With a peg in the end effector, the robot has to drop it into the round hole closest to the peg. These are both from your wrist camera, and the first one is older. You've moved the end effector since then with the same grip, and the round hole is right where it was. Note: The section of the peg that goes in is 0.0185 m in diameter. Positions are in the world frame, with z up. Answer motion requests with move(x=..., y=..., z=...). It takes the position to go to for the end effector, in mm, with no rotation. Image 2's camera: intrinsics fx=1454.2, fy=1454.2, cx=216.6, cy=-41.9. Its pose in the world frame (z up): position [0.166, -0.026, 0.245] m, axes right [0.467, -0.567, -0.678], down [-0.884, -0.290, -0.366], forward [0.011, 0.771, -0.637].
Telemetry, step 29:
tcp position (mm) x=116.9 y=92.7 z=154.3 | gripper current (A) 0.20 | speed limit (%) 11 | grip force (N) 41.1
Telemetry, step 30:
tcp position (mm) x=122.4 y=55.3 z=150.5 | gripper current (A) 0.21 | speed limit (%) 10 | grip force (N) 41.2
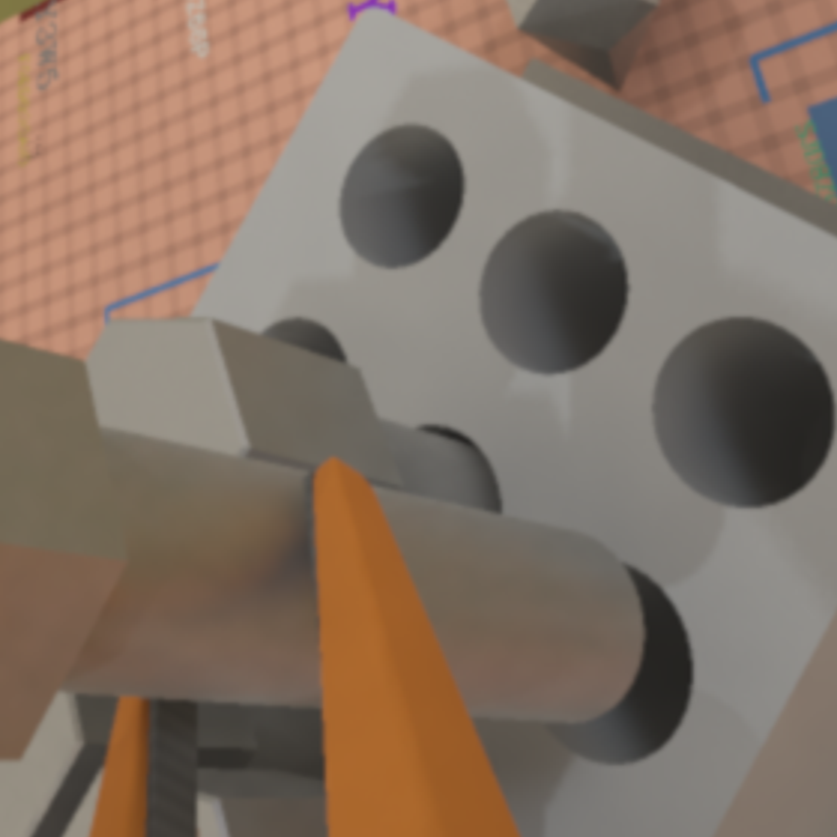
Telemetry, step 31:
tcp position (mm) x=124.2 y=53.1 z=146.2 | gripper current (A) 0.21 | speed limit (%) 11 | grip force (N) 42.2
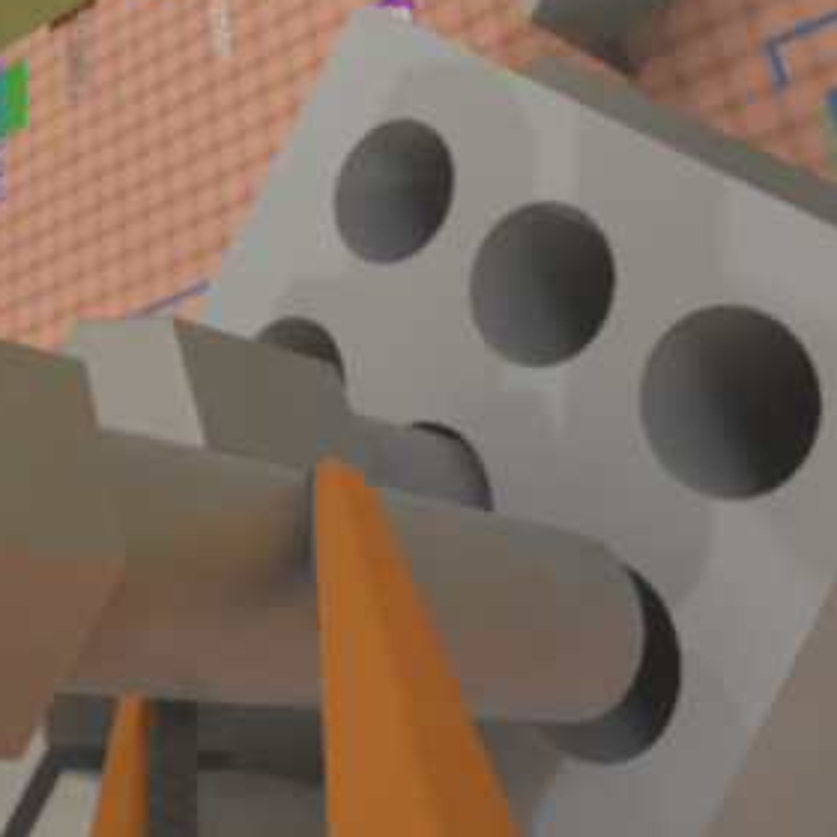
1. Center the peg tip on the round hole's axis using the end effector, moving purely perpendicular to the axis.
move(x=119.5, y=55.4, z=146.2)
